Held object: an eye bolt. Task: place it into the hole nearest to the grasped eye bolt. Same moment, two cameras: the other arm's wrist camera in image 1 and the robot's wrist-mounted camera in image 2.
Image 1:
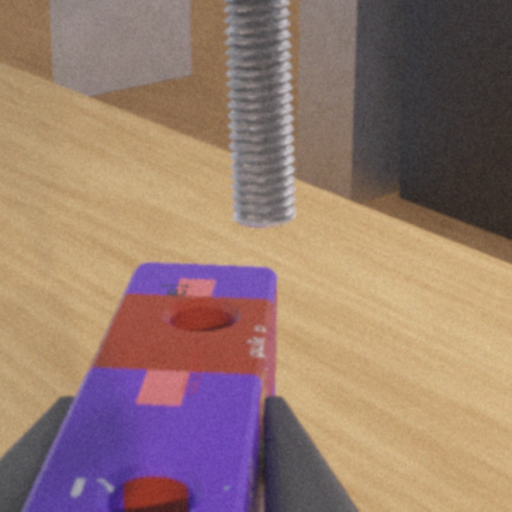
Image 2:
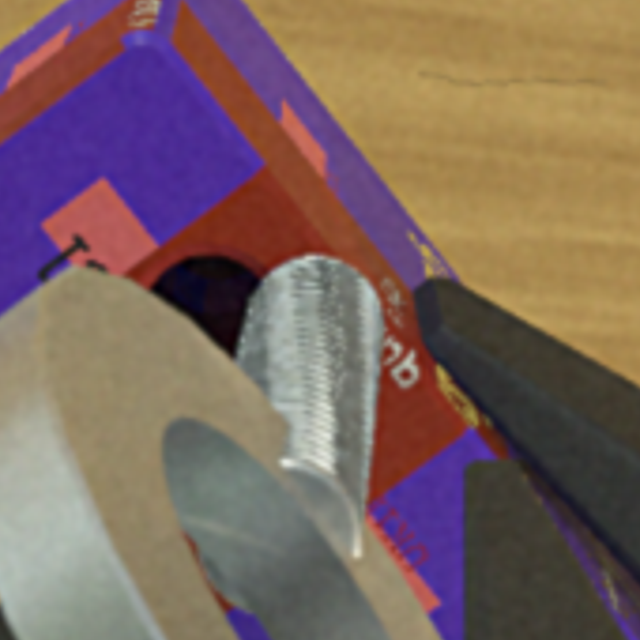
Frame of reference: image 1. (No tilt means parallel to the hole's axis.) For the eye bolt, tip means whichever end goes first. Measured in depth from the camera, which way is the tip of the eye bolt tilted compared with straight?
Toward the camera
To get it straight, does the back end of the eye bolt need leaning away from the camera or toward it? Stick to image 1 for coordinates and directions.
Toward the camera
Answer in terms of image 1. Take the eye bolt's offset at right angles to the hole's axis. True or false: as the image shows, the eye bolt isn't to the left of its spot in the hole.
True
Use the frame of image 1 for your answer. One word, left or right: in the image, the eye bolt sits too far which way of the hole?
right
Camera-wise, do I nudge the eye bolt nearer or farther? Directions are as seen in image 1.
farther
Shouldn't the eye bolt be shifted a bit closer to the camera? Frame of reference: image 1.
No
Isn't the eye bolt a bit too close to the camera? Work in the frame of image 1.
Yes
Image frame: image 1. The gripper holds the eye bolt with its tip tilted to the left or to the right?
The tip is tilted to the right.
